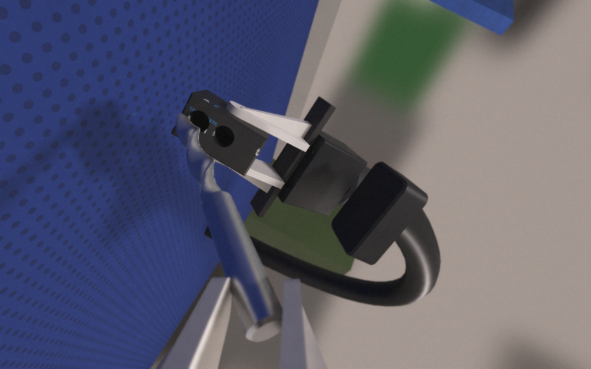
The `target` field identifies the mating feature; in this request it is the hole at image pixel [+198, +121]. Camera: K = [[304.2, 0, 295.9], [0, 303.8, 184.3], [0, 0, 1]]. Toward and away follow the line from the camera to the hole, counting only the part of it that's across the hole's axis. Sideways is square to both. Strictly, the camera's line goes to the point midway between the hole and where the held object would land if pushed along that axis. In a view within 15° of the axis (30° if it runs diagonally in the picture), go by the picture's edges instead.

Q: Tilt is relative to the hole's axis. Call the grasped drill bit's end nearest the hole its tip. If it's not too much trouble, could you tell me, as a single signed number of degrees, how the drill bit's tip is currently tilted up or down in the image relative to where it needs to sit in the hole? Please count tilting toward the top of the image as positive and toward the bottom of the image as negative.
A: +28°
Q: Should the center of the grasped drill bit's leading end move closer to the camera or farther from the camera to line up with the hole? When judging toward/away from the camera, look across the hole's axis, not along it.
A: closer
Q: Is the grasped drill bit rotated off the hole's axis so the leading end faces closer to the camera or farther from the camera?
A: farther
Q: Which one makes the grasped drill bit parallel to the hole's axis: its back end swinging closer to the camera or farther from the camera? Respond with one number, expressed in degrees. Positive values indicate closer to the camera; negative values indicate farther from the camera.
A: -17
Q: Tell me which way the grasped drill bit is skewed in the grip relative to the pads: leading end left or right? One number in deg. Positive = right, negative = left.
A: -26
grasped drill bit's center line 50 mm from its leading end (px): (203, 169)
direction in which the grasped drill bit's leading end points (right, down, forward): [-0.43, -0.60, 0.67]
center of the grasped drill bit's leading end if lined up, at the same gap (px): (196, 122)
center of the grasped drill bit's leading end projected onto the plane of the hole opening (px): (186, 120)
